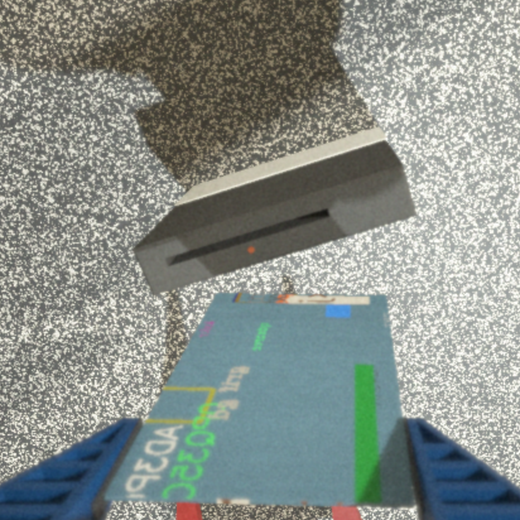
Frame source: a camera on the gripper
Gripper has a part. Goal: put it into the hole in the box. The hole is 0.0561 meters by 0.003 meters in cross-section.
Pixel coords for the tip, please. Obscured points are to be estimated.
[301, 294]
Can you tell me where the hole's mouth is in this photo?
[246, 237]
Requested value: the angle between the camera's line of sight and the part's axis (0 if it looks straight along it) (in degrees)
25.2°
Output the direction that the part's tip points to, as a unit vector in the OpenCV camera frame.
[0.03, -0.32, 0.95]
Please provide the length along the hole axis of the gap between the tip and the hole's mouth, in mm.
9 mm
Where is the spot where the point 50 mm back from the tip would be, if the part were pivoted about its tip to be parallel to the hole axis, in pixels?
[291, 382]
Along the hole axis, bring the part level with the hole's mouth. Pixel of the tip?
[302, 283]
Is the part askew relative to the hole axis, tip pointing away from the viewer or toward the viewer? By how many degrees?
toward, 1.2°
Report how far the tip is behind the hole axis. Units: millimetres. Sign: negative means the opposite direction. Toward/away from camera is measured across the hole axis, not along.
11
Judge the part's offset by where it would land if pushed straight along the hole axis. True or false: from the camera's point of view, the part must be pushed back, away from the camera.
False
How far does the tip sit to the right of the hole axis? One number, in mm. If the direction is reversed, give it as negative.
21
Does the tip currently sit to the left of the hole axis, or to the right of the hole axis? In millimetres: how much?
right, 21 mm
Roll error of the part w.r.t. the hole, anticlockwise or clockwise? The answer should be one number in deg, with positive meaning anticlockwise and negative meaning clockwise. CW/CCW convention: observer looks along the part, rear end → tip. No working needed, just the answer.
-17.6
